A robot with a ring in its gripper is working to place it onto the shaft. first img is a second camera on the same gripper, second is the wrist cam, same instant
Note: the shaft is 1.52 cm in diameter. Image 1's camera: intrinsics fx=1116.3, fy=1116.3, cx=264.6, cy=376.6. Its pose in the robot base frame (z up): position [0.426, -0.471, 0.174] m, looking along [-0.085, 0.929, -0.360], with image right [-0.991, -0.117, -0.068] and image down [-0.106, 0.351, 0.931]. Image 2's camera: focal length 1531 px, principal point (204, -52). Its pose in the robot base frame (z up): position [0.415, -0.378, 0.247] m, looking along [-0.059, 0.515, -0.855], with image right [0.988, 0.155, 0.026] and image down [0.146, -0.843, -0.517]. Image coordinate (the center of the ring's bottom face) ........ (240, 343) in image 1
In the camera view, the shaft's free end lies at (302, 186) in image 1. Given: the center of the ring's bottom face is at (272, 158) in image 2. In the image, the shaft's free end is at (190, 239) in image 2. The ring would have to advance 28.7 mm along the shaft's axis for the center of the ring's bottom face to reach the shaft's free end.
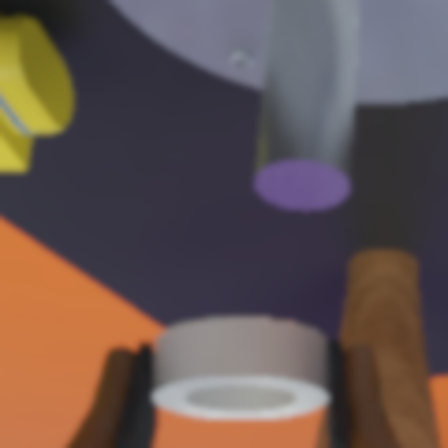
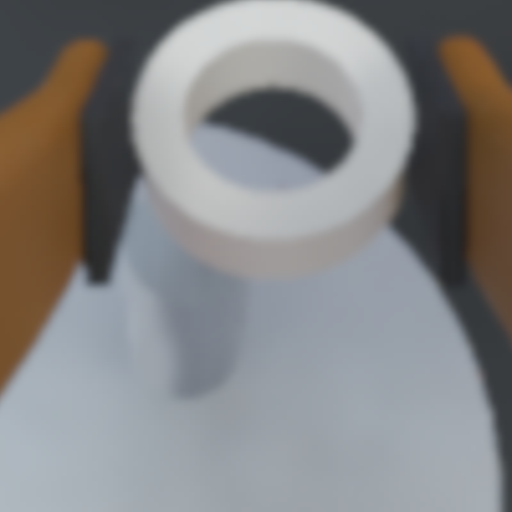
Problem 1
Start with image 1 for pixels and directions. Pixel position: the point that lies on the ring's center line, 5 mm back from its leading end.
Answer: (240, 375)
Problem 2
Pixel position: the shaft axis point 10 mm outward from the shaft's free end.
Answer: (298, 241)
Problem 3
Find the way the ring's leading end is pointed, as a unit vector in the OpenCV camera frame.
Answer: [0.00, -0.97, 0.26]
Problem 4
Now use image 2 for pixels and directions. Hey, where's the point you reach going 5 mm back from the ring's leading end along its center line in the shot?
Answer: (272, 132)
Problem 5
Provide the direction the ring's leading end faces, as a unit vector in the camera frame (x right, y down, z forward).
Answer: [0.04, 0.60, 0.80]
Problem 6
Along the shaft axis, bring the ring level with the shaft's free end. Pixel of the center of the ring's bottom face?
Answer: (256, 260)
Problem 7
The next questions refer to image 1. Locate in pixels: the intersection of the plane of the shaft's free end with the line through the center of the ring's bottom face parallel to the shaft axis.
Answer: (254, 176)
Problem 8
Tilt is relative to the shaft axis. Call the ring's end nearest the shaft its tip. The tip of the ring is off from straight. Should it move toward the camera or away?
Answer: away
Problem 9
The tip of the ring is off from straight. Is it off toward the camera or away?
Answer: toward
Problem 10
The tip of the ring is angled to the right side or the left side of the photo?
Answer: It is angled to the left side.
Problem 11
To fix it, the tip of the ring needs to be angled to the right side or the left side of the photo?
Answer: It needs to be angled to the right side.
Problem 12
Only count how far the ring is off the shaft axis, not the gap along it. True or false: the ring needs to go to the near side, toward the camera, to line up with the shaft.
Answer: False
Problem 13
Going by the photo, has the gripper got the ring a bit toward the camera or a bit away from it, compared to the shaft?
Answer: A bit toward the camera, 1.9 mm.
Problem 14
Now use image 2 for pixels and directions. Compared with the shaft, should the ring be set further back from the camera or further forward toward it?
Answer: Further back
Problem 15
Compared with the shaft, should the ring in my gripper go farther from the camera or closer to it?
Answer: It should go farther from the camera.
